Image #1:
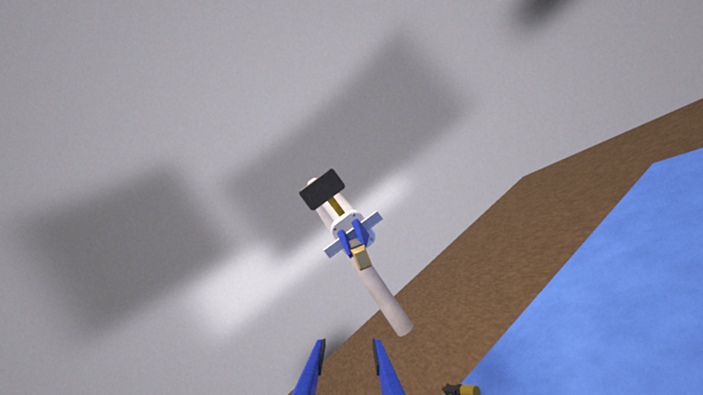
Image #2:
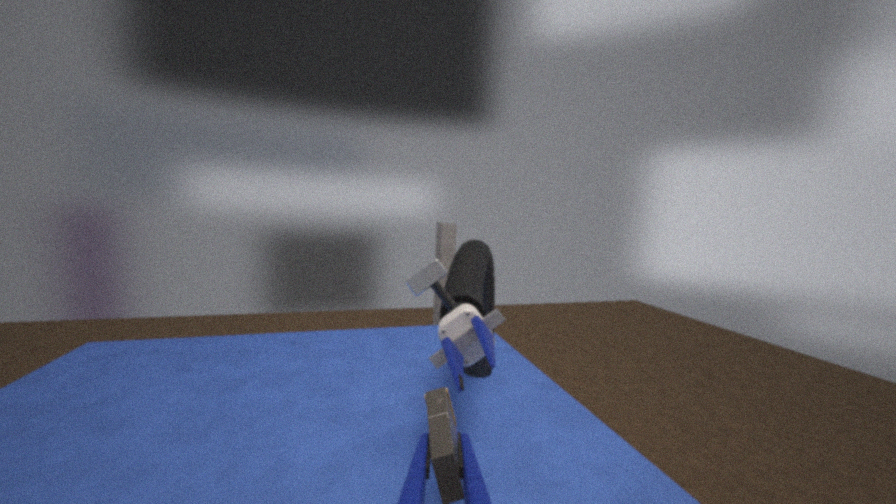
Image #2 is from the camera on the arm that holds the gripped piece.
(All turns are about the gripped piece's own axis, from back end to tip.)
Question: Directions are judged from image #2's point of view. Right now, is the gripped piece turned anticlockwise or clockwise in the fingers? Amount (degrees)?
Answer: Anticlockwise, 15°
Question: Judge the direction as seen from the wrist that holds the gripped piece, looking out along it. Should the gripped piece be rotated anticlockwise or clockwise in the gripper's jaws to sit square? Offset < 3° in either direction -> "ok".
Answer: Clockwise
